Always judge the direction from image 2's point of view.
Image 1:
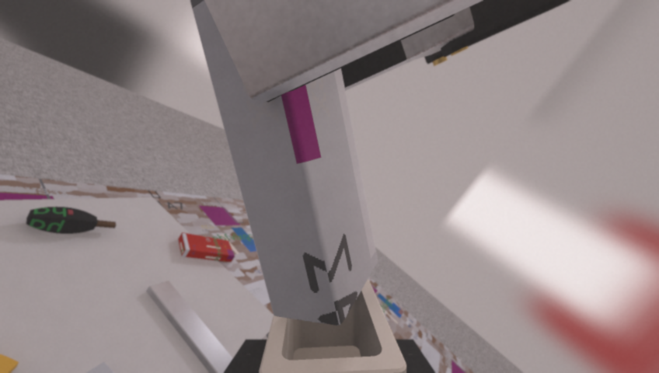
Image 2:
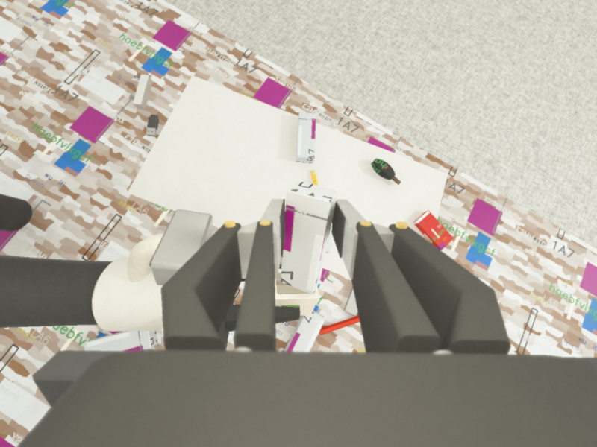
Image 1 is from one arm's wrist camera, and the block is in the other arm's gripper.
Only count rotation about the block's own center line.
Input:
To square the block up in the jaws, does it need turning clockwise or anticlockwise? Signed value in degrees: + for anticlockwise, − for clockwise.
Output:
23
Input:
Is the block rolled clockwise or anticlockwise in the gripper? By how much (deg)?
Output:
23° clockwise
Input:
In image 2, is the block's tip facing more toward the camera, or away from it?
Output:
Away
